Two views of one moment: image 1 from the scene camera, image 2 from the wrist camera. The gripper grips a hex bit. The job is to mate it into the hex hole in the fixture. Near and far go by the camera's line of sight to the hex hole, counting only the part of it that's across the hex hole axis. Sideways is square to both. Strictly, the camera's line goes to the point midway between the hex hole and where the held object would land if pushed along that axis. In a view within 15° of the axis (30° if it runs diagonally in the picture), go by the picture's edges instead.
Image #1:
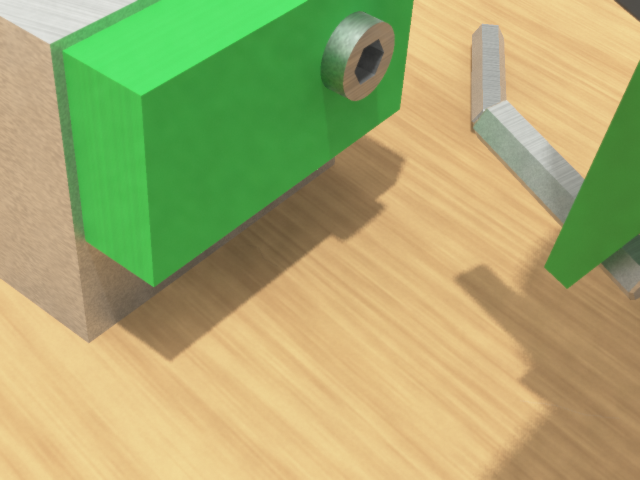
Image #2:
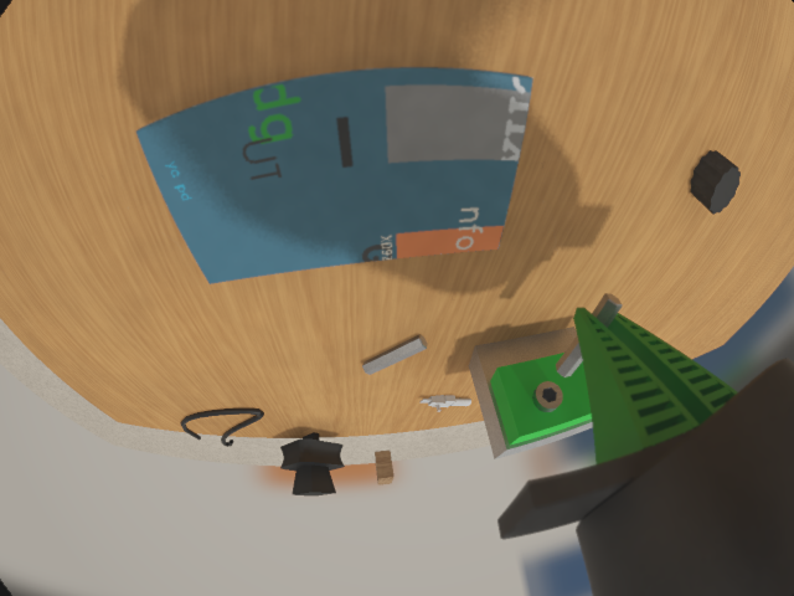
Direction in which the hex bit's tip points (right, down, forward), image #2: [-0.22, 0.78, 0.58]
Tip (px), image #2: (562, 370)
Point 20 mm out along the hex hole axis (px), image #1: (461, 106)
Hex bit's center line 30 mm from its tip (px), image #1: (606, 237)
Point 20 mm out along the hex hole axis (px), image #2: (565, 377)
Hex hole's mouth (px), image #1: (369, 62)

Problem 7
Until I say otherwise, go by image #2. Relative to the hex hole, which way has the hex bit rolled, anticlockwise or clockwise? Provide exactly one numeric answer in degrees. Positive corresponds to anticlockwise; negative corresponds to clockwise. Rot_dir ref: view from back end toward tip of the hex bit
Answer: +5
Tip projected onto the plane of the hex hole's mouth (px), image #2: (543, 393)
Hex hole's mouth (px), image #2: (549, 394)
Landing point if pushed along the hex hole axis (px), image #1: (378, 63)

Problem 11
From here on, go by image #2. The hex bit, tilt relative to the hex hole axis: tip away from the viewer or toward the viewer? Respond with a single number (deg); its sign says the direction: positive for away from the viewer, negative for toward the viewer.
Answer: -19
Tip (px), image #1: (490, 117)
